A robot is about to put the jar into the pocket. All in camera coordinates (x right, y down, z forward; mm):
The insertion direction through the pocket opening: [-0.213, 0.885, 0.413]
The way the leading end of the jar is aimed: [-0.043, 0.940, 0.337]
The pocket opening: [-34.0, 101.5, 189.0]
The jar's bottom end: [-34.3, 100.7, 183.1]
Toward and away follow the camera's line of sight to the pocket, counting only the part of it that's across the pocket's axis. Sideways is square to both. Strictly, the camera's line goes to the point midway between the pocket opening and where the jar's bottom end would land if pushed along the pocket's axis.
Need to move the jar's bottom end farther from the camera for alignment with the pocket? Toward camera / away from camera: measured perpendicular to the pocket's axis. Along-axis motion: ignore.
yes

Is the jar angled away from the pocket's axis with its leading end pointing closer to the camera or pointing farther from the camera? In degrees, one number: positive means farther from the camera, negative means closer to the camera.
-5

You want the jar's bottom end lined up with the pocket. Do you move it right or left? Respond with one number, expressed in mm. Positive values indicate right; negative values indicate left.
1

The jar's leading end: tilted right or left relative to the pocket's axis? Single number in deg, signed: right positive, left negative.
10
